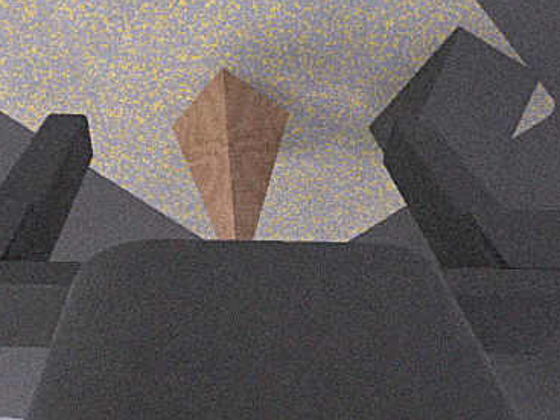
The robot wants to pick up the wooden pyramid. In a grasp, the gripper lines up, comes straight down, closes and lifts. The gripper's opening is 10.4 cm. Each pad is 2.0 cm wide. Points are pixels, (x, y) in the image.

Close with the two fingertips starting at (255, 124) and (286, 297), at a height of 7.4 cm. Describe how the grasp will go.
It slips out of the fingers as they lift.
